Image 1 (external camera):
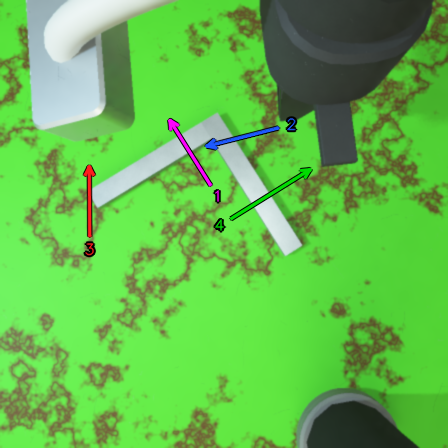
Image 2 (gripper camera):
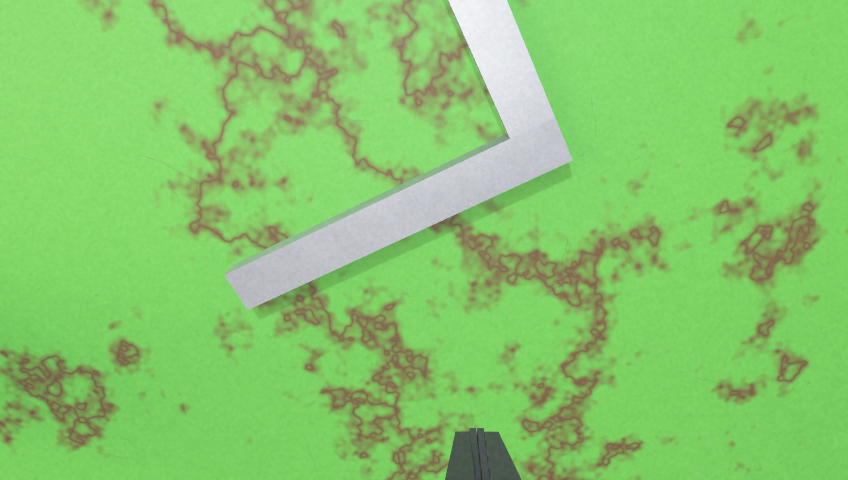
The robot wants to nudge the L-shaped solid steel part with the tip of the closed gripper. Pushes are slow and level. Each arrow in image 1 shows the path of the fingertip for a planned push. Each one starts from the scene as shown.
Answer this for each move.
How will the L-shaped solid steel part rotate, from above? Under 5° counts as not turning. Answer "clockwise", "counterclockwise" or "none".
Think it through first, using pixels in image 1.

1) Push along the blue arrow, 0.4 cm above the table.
Center of mass: (204, 175)
Path: (277, 128) to (207, 146)
Looking along the push, its line passes 2.8 cm right of the center of mass.
Pushing on the right turns it counterclockwise.
Answer: counterclockwise

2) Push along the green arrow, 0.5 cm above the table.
Center of mass: (204, 175)
Path: (231, 218) to (309, 169)
Looking along the push, its line passes 4.8 cm right of the center of mass.
Pushing on the right turns it counterclockwise.
Answer: counterclockwise
